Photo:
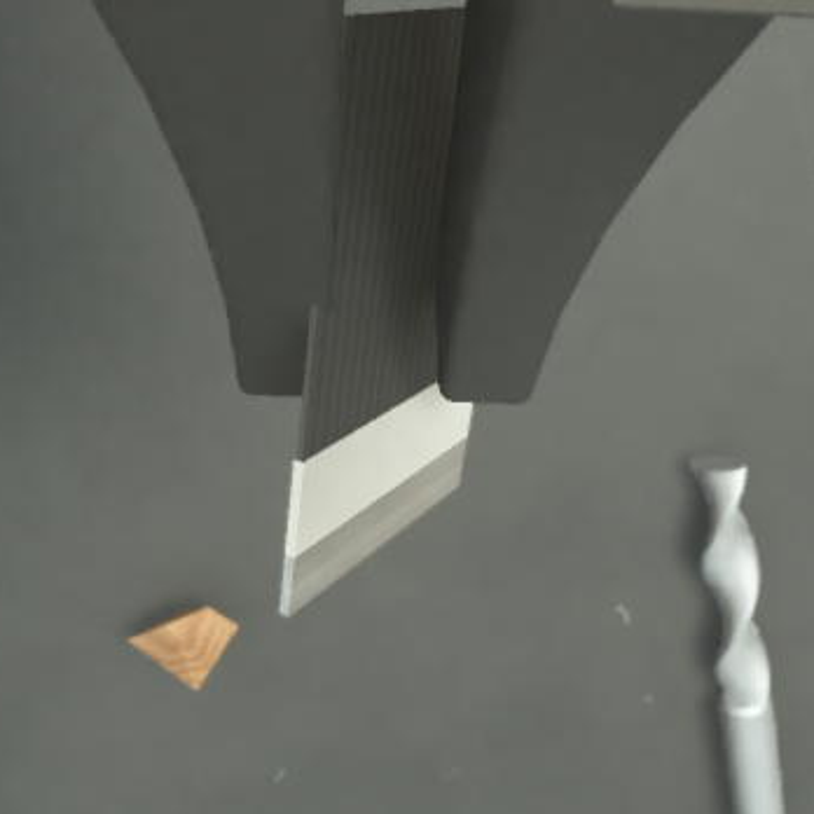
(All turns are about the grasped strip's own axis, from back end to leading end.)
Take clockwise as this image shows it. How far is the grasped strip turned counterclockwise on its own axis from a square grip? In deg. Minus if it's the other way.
-29.4
